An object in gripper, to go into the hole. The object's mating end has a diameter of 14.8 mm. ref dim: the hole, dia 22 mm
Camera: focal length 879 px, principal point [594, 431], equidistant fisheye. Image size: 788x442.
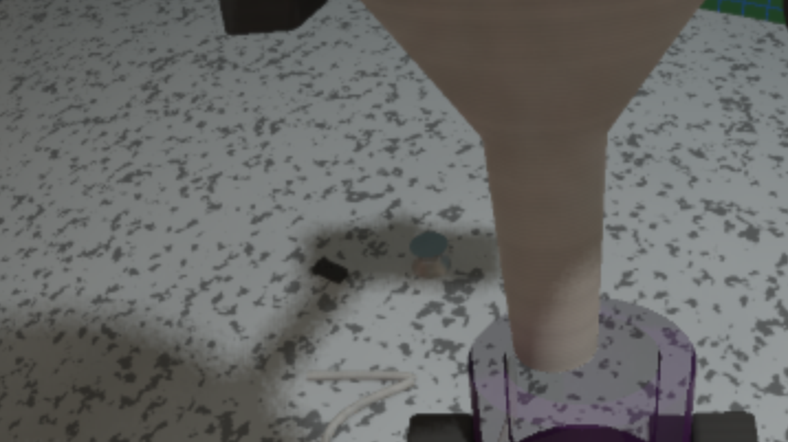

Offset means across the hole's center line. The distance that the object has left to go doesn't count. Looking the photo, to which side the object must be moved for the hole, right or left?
Right

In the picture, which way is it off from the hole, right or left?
left

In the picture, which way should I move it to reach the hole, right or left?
right

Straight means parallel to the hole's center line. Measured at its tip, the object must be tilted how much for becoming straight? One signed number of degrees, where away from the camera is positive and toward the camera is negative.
-6°

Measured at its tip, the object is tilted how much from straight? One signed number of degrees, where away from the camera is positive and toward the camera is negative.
+6°

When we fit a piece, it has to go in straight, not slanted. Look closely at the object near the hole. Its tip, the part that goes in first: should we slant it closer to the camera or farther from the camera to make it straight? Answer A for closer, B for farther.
A

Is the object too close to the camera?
No.

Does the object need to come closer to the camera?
Yes.

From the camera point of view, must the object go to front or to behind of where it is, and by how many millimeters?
To front, 2 mm
